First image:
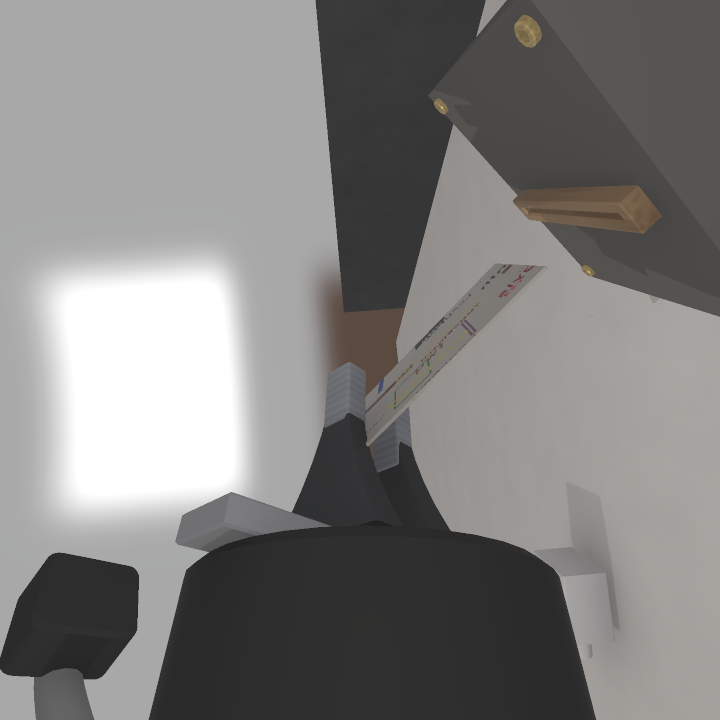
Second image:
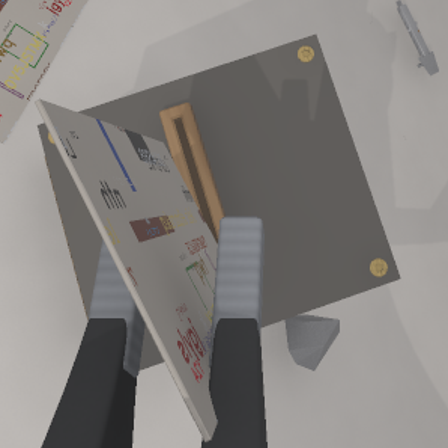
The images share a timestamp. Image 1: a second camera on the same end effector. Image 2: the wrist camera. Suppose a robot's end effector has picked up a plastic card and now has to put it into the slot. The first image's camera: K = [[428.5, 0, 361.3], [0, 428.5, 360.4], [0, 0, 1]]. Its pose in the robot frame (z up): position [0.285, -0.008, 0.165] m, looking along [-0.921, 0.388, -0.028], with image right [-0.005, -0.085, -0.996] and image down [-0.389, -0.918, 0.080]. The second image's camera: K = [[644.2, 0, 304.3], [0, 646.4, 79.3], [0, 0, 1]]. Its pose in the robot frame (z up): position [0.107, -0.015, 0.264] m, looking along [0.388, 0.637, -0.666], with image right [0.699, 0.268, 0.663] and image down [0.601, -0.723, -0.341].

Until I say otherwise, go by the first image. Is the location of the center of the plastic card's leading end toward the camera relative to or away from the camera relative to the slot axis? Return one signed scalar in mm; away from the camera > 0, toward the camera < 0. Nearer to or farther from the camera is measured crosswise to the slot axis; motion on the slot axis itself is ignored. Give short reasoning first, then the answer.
Tip at [516, 265], slot at [563, 214]
Gap along the axis ≈ 20.4 mm
Pushed straight in, it lands at [571, 209]
Its miss has a component of 9.5 px toward the camera
Scale that way ≈ 1.16 px/mm
Offset = 9.5 / 1.16 = 8.2 mm
Answer: -8.2
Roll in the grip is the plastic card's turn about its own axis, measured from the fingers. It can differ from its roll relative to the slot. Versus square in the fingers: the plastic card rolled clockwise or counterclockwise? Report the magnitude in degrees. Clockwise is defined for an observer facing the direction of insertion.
Counterclockwise, 30°
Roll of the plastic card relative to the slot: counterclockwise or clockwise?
Counterclockwise
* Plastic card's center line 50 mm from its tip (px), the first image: [397, 385]
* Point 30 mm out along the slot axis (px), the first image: [488, 290]
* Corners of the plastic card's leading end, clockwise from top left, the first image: [496, 263], [543, 265], [546, 268], [498, 264]
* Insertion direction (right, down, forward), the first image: [0.67, -0.71, -0.23]
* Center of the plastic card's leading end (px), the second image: [207, 229]
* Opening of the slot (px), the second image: [202, 203]
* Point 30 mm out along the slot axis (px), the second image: [184, 205]
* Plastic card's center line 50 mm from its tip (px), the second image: [170, 243]
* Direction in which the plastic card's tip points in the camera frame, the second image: [0.00, 0.17, 0.99]
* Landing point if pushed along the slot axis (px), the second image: [217, 225]
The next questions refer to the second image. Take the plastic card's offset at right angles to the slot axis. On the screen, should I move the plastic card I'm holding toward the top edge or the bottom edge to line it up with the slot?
top
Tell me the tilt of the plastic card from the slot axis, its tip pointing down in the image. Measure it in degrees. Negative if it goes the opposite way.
0
